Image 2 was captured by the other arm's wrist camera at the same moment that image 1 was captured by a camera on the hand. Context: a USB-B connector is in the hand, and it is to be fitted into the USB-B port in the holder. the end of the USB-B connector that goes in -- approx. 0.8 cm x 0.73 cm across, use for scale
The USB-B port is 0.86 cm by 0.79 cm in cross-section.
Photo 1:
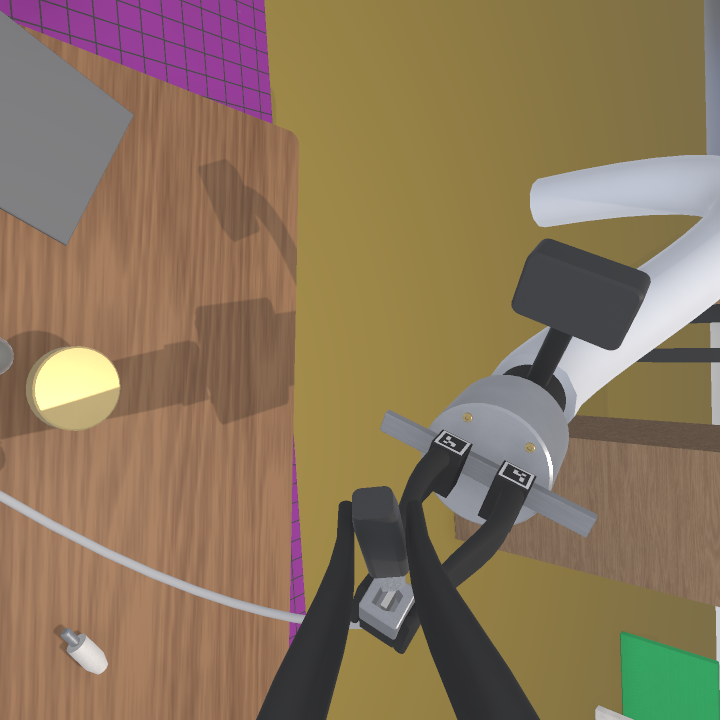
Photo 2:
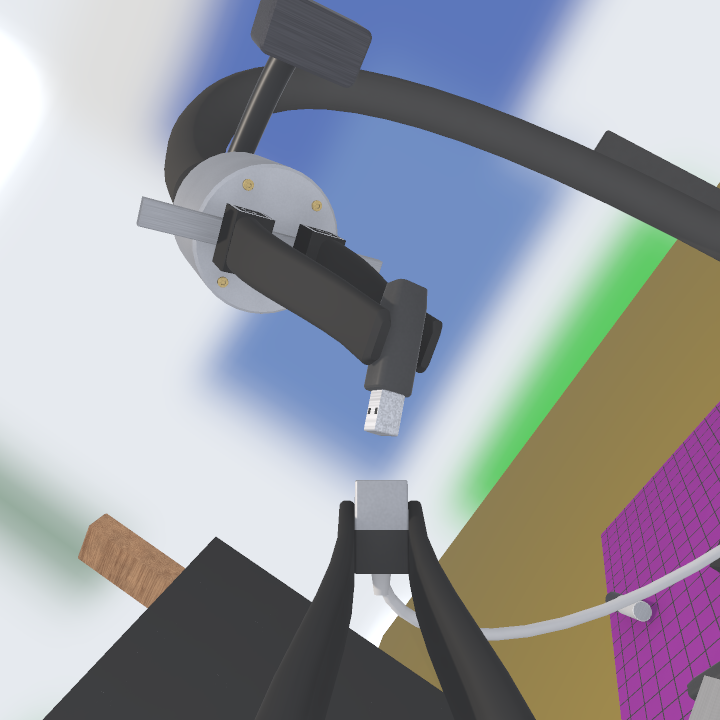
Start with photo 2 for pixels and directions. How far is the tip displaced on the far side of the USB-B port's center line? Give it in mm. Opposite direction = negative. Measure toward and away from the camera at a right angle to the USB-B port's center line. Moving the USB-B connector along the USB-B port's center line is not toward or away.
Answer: -2.1
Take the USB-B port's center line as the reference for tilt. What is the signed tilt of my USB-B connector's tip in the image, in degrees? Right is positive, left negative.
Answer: -11.2°
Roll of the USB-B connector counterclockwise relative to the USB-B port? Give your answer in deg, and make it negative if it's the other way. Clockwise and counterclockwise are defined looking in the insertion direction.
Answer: +32.4
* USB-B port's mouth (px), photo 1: [388, 597]
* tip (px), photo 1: [393, 578]
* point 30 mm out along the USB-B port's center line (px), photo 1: [391, 565]
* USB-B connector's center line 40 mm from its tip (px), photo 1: [375, 512]
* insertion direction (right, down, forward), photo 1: [0.00, 0.63, 0.78]
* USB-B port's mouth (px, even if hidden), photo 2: [380, 480]
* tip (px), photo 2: [379, 433]
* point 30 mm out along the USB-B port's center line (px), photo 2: [379, 377]
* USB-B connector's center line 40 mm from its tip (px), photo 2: [404, 302]
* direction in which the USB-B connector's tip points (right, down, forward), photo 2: [-0.19, 0.95, -0.23]
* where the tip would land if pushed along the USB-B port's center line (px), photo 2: [379, 480]
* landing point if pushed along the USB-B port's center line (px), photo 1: [392, 592]
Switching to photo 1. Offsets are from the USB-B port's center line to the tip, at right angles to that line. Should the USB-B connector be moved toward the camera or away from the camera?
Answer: toward the camera
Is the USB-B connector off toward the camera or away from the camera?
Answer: away from the camera
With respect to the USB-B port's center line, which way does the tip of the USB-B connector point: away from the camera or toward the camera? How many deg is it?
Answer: toward, 4.9 degrees
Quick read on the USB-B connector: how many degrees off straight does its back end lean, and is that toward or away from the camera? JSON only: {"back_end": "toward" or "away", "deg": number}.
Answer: {"back_end": "away", "deg": 4.9}
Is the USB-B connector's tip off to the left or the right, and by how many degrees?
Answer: The right, 10.0°
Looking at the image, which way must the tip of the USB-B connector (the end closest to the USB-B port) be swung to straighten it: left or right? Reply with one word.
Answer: left
